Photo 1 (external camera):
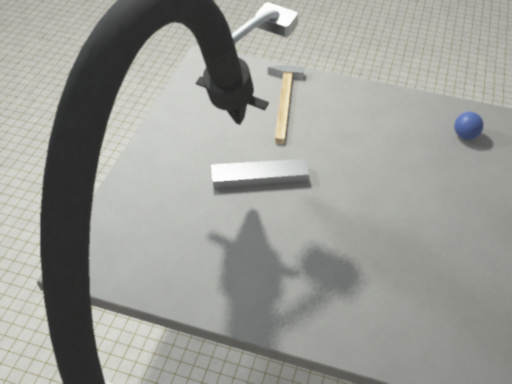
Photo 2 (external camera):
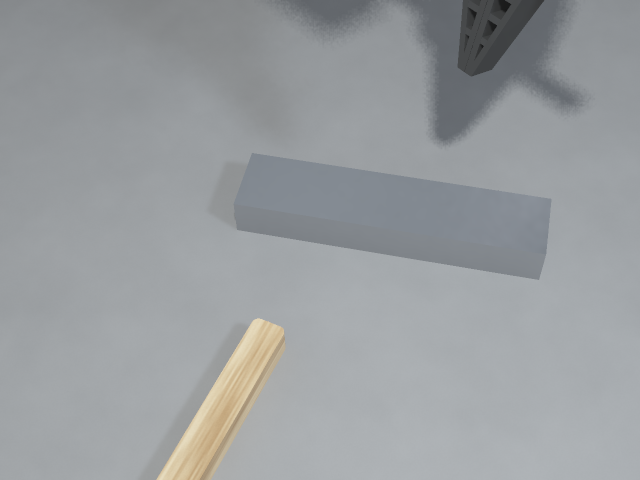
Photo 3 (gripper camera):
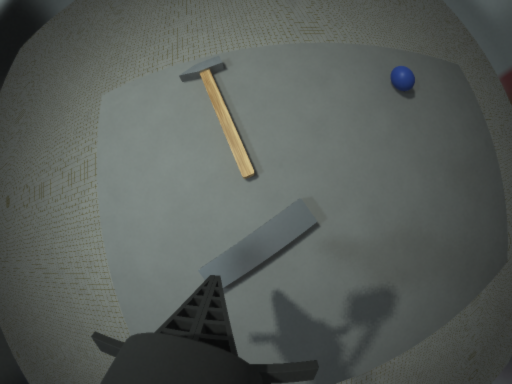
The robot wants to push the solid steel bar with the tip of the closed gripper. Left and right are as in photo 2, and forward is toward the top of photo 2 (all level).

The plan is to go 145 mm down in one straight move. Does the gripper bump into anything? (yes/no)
yes
